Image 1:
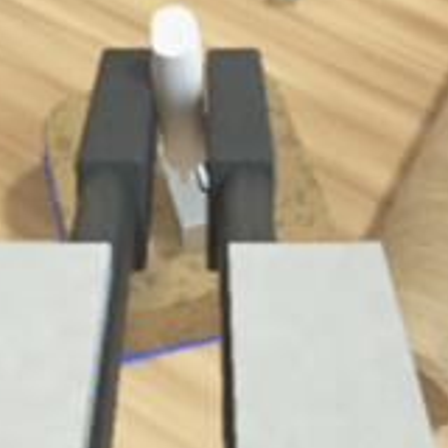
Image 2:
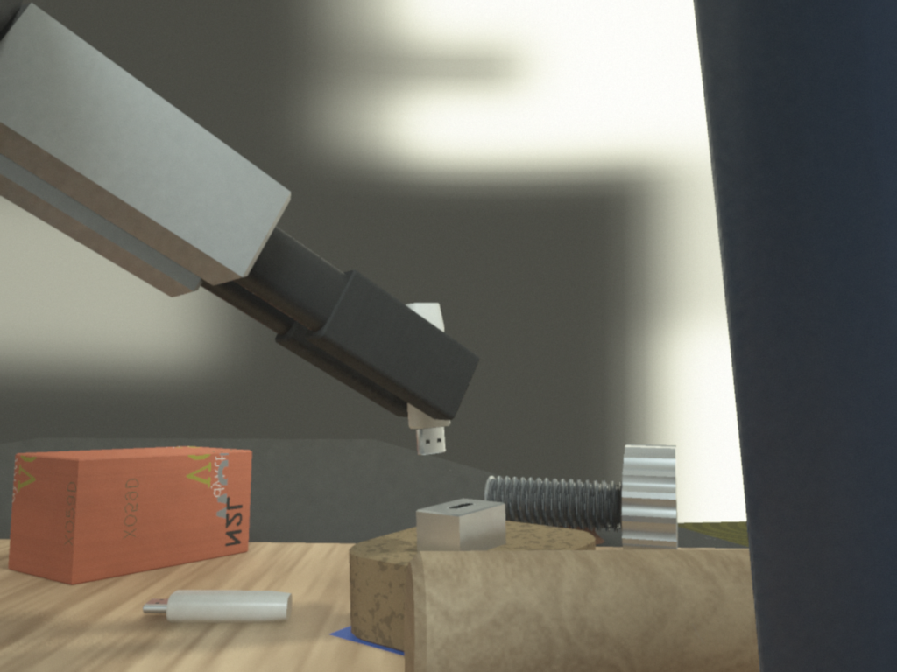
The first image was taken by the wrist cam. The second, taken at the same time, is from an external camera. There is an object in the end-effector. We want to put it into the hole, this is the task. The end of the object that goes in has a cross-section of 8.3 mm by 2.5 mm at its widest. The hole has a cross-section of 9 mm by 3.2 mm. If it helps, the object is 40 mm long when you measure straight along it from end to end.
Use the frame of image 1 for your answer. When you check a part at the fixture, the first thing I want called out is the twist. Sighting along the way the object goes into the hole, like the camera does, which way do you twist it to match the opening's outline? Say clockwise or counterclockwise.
counterclockwise
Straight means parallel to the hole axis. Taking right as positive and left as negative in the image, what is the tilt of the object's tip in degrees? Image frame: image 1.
3°
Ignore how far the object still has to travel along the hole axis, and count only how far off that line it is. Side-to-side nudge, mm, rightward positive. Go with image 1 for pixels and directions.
3.1 mm
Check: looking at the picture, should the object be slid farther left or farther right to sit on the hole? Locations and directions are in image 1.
Farther right
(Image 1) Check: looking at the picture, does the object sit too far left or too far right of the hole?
Too far left
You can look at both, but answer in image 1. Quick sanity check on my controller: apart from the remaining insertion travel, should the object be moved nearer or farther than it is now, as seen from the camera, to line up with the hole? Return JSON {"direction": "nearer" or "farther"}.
{"direction": "farther"}
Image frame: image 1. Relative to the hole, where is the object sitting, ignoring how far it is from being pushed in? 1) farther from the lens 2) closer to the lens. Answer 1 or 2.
2
